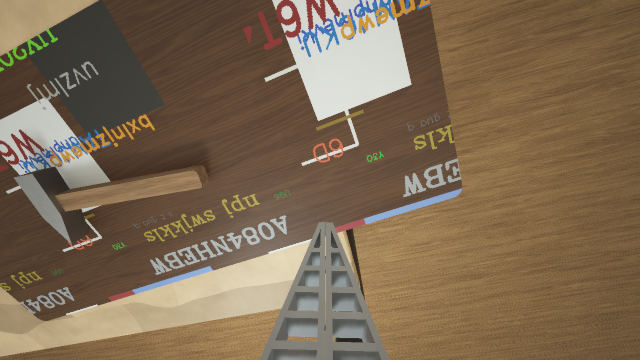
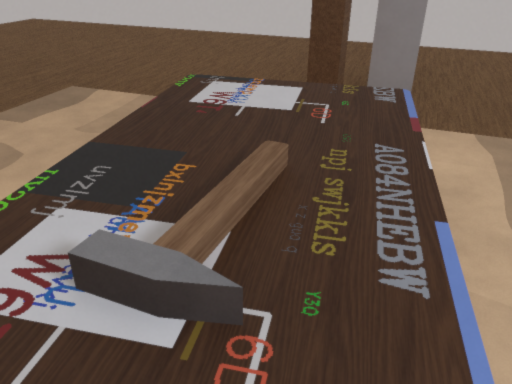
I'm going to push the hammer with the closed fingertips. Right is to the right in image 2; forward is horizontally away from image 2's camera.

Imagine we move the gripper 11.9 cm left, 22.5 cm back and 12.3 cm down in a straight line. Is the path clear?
No.
